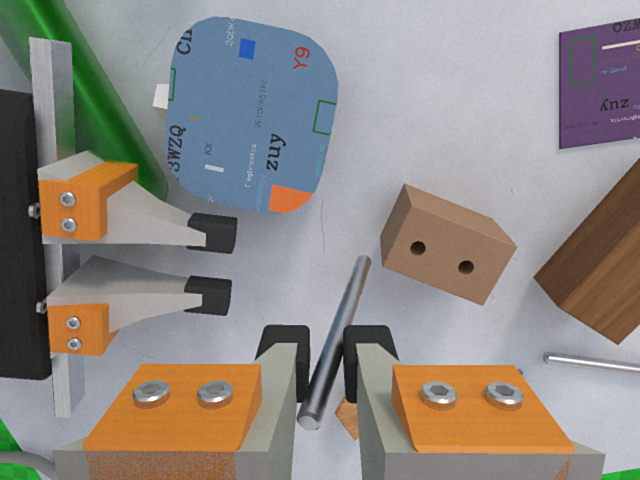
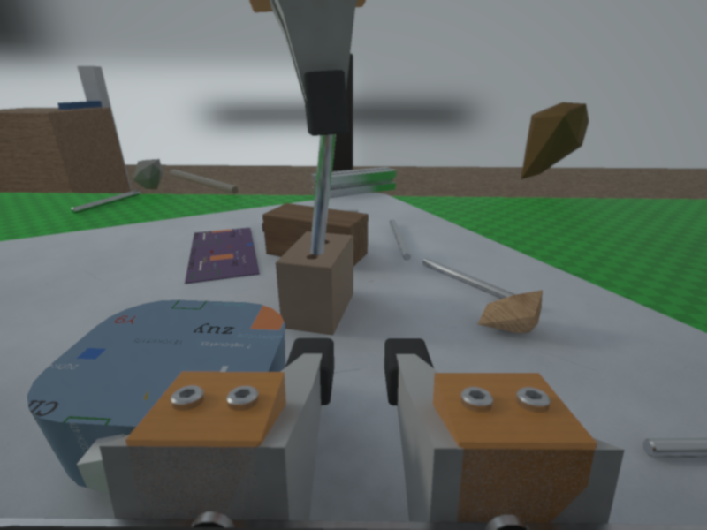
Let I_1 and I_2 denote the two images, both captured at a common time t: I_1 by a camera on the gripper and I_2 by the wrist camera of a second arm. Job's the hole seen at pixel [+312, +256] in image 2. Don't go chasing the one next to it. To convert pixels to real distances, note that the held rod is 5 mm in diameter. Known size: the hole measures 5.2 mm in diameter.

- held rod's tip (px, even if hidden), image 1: (364,260)
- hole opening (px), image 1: (417,248)
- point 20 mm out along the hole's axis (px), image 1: (424,272)
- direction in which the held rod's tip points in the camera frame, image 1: [0.25, -0.43, 0.87]
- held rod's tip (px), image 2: (316,252)
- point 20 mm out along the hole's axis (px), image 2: (310,211)
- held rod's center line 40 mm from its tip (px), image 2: (326,144)
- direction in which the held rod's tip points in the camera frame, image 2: [-0.13, 0.84, 0.53]
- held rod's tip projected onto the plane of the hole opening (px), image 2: (317,275)
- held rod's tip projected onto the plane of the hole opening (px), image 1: (364,250)
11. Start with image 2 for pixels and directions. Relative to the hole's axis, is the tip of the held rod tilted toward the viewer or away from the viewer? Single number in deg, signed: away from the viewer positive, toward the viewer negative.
8
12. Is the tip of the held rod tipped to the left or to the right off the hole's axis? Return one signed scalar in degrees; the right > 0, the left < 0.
-7
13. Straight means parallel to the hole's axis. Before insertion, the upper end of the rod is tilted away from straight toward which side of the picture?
Right
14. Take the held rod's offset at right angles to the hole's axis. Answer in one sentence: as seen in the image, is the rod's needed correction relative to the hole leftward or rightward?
Its needed correction is leftward.
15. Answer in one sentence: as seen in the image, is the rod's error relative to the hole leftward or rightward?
Its error is rightward.
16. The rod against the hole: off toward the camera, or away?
toward the camera
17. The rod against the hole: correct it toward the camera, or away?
away
